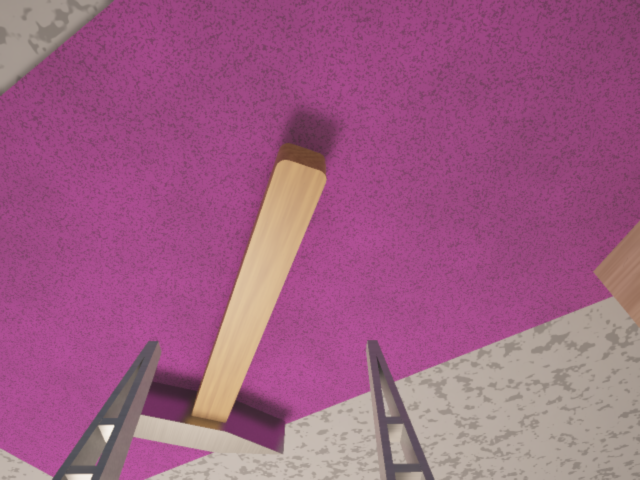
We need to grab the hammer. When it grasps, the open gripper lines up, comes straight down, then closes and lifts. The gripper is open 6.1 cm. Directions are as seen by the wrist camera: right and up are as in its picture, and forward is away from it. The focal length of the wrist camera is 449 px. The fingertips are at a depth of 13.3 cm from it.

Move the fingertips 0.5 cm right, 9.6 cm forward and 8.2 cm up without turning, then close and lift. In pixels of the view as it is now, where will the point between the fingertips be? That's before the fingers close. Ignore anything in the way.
(297, 141)

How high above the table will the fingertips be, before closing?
0.5 cm

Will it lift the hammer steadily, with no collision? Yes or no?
No
